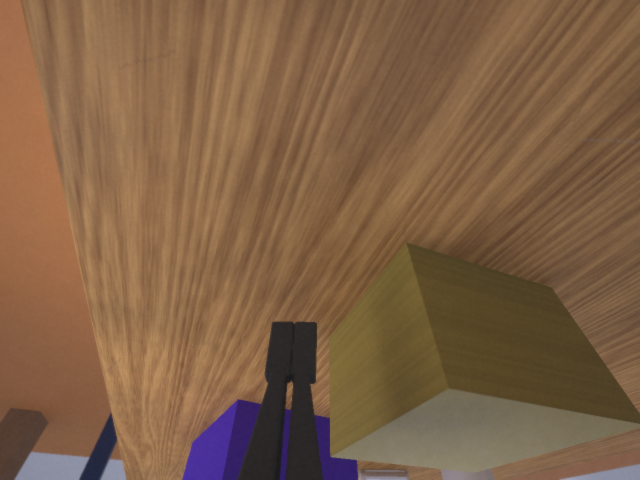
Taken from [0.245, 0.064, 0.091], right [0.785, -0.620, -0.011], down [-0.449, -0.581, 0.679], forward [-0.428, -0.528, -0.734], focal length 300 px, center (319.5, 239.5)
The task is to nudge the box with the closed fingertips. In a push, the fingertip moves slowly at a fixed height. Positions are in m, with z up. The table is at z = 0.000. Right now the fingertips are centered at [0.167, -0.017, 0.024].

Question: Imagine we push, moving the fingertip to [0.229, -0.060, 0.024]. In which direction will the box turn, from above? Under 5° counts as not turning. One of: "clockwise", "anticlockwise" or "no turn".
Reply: clockwise

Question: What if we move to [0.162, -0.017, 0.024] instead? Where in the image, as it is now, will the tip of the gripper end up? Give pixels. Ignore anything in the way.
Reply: [286, 330]
